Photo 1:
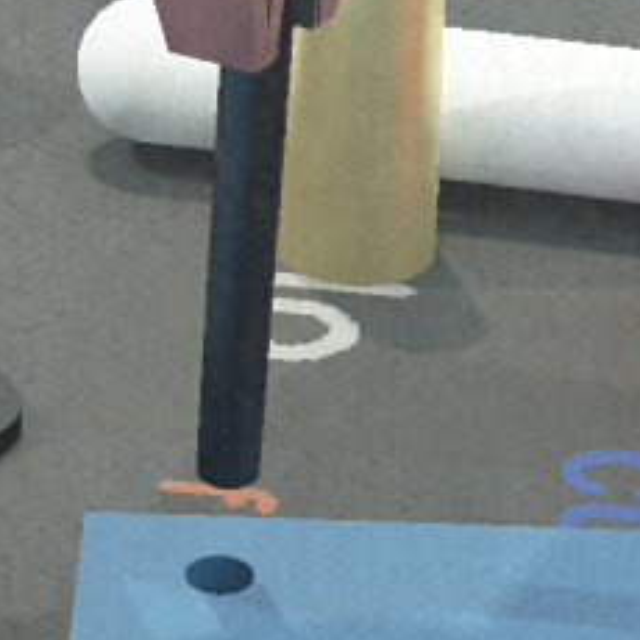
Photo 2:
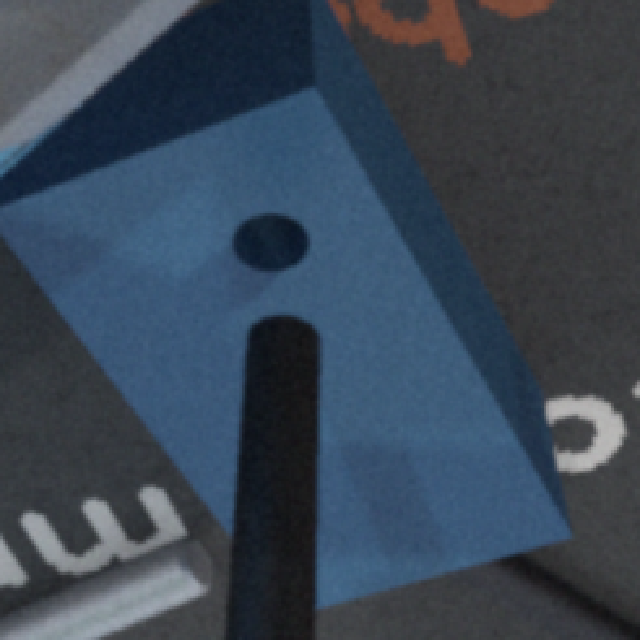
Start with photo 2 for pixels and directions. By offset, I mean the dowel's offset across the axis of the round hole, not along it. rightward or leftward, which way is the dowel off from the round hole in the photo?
rightward
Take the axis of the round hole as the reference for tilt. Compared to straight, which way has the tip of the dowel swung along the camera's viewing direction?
Toward the camera
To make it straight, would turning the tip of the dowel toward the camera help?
No
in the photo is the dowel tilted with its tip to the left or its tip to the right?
right
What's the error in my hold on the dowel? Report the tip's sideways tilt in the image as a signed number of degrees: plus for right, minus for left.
3°
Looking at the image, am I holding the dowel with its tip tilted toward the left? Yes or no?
No
